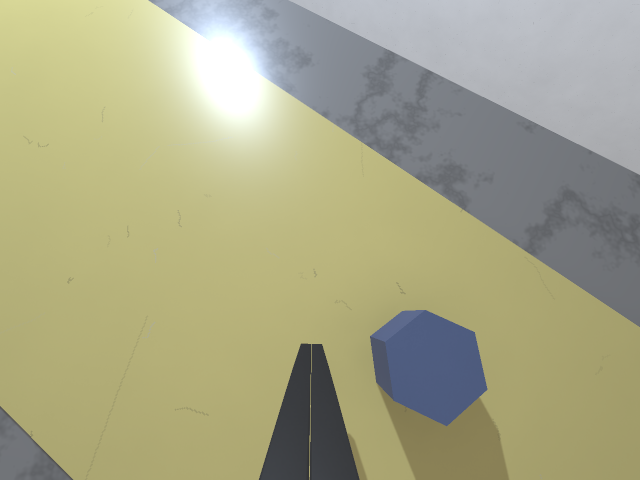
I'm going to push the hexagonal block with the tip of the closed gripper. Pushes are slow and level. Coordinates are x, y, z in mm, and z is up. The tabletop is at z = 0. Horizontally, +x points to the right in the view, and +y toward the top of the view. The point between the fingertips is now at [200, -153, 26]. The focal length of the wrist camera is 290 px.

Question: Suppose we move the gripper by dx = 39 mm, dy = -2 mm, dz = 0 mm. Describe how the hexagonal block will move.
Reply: It slides along with almost no turn.

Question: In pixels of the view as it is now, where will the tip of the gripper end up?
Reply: [402, 360]

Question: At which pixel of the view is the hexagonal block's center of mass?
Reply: [421, 359]

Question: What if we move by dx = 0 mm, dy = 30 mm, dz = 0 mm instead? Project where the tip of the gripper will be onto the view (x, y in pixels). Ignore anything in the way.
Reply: [311, 285]

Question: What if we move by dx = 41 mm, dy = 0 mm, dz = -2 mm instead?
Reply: [404, 355]

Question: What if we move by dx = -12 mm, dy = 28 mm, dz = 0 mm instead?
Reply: [284, 291]

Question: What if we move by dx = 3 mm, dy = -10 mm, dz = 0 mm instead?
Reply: [317, 382]
